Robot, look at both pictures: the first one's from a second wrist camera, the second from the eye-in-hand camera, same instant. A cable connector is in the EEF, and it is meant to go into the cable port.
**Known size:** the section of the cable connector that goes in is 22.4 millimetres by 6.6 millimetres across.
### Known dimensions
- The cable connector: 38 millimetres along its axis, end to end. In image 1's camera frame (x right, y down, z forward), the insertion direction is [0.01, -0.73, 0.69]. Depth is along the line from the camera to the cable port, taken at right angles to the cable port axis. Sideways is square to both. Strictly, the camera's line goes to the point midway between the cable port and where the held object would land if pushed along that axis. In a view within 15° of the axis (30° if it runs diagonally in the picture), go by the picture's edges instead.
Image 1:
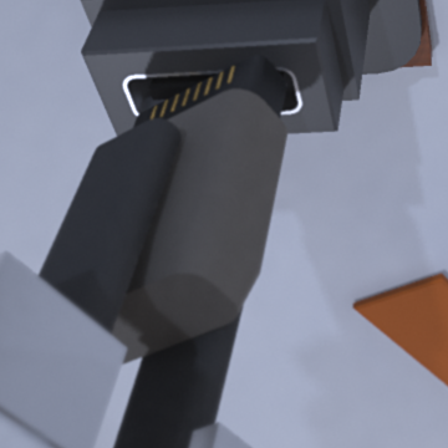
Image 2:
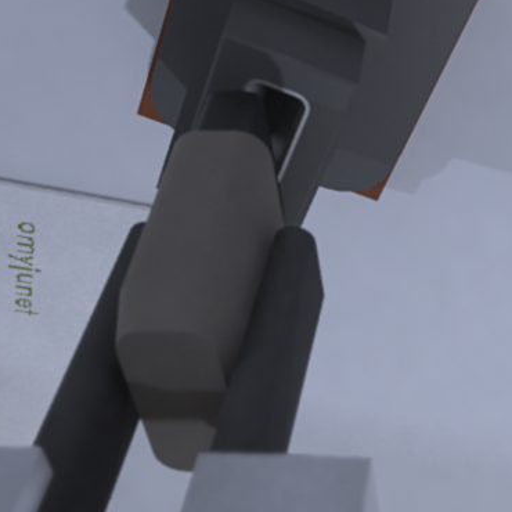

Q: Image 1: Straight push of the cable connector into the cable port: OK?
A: Not yet. Turn the cable connector 25.4° clockwise, as seen from its rear end. Then slide it straight in.
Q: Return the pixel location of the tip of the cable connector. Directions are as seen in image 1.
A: (211, 100)
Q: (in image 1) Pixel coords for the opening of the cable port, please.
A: (213, 94)
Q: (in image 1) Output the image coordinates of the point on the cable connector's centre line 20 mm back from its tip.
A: (181, 204)
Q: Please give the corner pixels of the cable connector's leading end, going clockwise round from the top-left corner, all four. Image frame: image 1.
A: (132, 115), (261, 50), (291, 85), (165, 147)
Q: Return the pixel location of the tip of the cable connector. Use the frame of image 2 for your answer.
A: (250, 168)
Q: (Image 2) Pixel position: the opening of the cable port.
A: (252, 161)
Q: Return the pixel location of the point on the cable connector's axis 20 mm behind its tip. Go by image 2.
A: (219, 279)
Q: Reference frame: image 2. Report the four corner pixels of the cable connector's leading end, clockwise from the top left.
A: (205, 90), (262, 90), (289, 238), (238, 237)
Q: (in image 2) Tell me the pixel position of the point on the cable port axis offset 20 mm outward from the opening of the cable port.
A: (221, 270)
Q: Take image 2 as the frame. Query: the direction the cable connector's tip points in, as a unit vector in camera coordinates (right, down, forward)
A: [-0.02, -0.70, 0.71]
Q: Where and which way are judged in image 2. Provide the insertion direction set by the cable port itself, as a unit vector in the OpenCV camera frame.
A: [-0.02, -0.70, 0.71]
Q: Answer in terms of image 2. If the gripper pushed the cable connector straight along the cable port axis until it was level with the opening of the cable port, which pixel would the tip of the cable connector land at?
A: (252, 161)
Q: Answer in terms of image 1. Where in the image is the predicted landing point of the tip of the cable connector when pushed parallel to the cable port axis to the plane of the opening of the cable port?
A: (212, 94)
